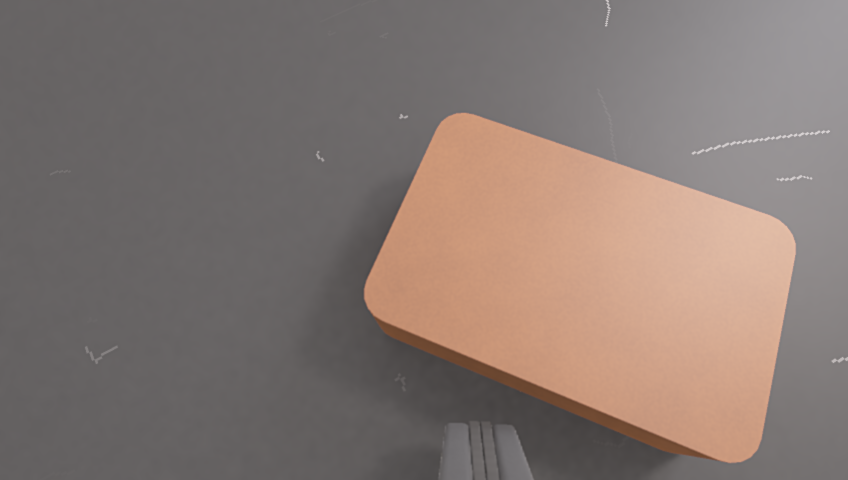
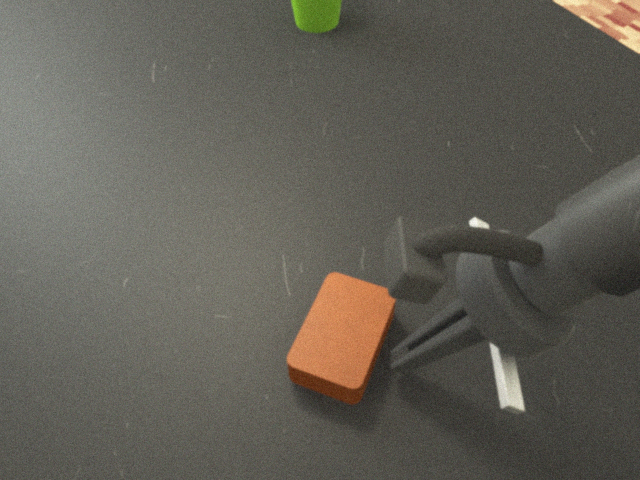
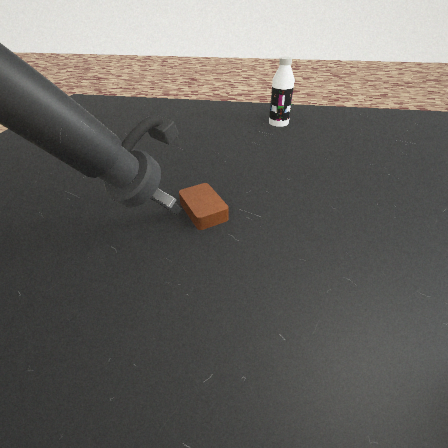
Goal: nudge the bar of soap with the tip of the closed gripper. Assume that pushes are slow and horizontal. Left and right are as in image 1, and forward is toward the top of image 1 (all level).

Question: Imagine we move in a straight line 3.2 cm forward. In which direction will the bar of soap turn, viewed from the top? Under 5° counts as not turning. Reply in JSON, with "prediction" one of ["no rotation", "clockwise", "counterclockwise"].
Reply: {"prediction": "clockwise"}

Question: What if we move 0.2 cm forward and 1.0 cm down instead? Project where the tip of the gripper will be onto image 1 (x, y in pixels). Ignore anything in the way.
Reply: (474, 435)

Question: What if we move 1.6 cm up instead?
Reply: (485, 451)

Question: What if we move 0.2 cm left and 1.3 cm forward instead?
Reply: (469, 386)
